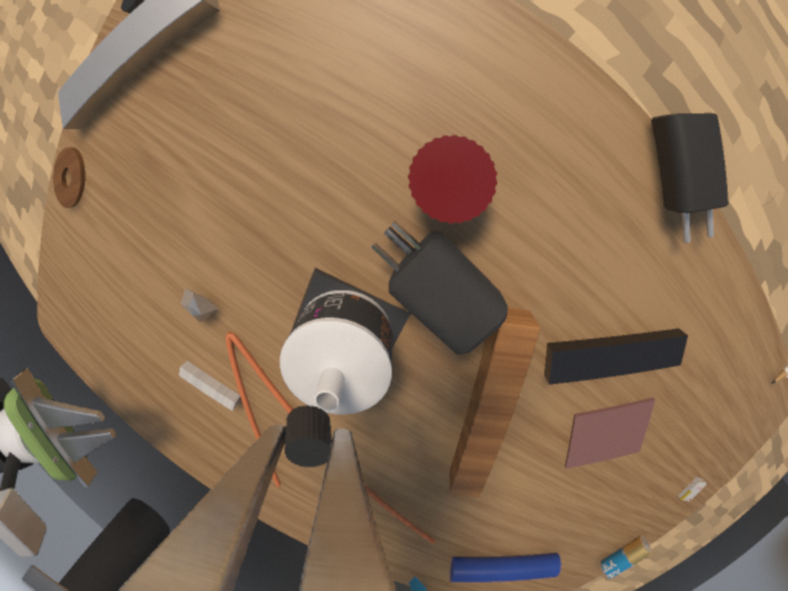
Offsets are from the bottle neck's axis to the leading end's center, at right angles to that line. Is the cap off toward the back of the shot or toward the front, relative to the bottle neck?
Toward the front
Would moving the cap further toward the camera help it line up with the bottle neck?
No
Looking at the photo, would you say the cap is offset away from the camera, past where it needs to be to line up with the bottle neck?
No
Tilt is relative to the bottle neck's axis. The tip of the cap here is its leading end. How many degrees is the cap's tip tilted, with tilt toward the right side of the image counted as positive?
-12°
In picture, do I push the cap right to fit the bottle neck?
Yes
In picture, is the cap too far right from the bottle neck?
No
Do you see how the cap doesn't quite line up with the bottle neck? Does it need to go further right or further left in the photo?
It needs to go further right.
